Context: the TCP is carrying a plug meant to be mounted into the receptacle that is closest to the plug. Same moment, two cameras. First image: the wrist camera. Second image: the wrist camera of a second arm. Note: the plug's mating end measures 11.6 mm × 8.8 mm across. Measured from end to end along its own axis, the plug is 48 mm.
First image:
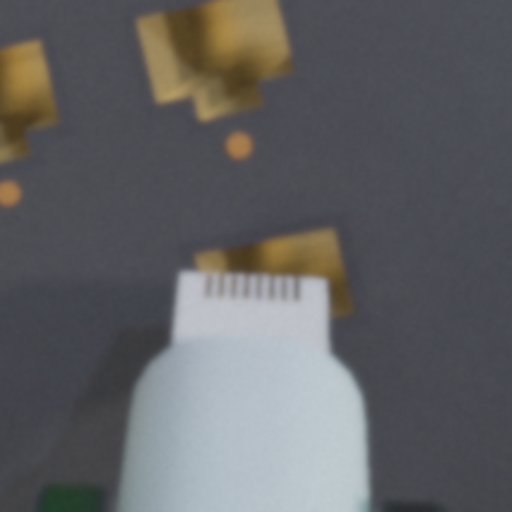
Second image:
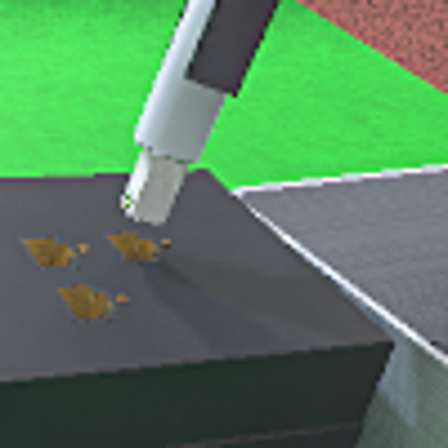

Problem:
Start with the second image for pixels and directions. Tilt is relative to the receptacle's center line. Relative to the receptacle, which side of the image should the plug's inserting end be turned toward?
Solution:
Right

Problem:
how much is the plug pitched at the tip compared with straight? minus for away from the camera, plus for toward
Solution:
+15.1°
